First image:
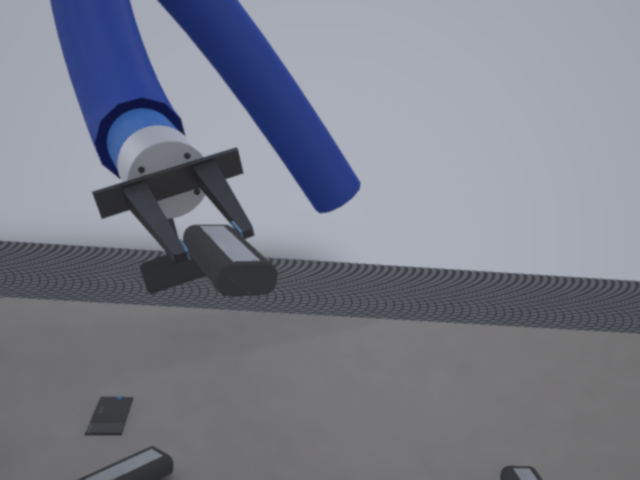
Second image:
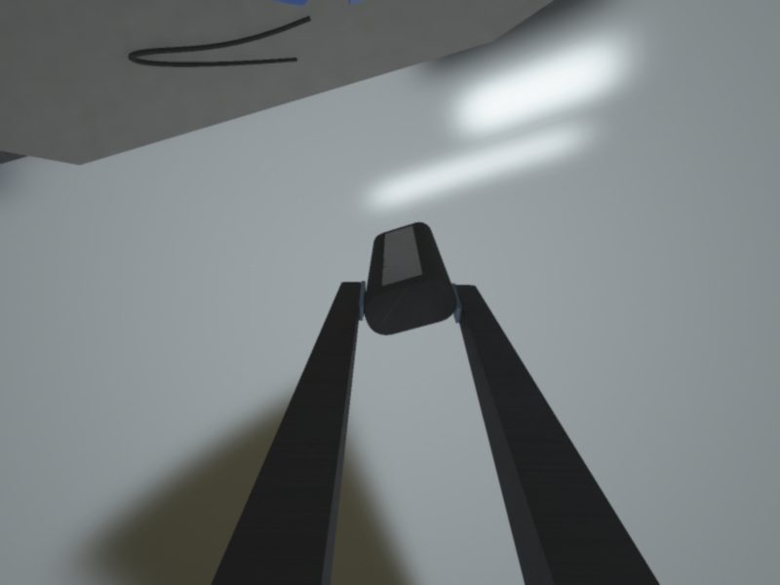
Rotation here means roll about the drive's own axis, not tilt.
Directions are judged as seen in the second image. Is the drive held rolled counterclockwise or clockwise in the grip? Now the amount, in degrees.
Counterclockwise, 19.3 degrees

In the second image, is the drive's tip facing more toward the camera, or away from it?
Away

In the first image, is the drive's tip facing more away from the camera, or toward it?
Toward

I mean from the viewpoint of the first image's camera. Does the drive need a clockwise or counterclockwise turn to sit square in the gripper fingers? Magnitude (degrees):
Counterclockwise, 19.3 degrees
